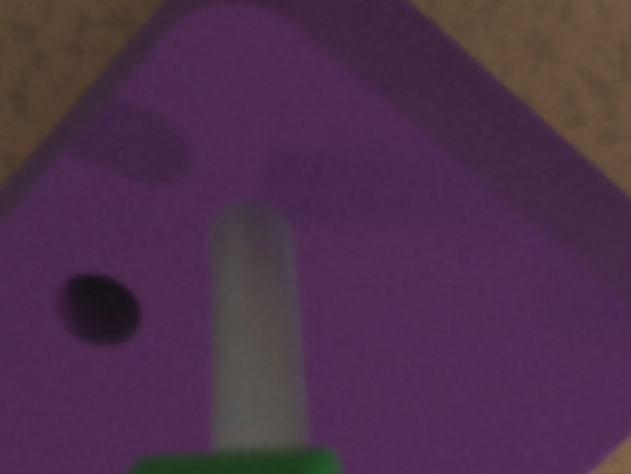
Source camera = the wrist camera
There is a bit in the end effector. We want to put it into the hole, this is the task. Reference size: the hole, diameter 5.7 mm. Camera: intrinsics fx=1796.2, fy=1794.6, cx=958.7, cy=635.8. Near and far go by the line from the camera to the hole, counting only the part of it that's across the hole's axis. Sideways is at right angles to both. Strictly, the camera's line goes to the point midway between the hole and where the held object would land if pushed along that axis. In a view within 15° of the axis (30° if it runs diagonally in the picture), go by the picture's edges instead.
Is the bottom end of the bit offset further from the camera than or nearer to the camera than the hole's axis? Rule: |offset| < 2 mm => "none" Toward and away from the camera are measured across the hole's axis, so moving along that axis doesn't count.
Nearer
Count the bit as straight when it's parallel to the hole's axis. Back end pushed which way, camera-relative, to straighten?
Toward the camera.
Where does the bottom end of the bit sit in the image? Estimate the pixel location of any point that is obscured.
(250, 232)
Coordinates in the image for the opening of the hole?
(98, 310)
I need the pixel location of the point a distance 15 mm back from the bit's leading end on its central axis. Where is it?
(256, 358)
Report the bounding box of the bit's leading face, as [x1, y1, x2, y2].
[217, 204, 284, 259]
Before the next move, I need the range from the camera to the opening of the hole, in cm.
14.4 cm
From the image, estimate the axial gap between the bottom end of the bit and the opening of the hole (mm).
5.5
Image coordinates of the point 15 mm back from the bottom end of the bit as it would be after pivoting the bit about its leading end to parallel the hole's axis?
(215, 338)
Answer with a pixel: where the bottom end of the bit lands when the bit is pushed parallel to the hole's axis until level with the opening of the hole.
(262, 198)
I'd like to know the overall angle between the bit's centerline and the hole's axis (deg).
10
